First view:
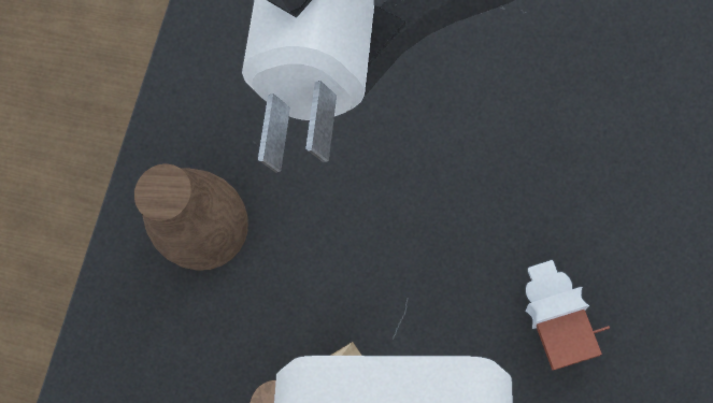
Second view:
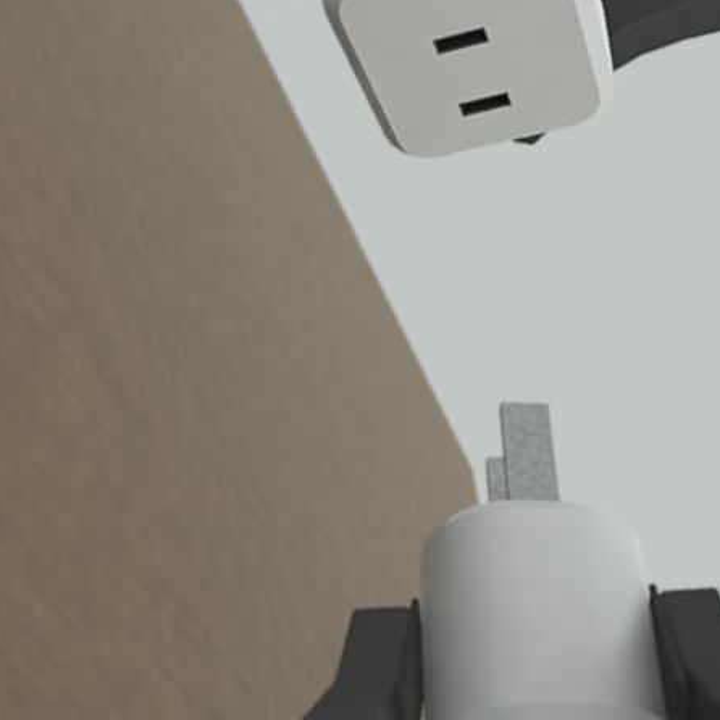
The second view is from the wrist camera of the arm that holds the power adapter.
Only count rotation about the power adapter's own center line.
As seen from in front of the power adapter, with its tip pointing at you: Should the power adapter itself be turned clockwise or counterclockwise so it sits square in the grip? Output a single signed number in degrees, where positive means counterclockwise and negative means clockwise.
-12
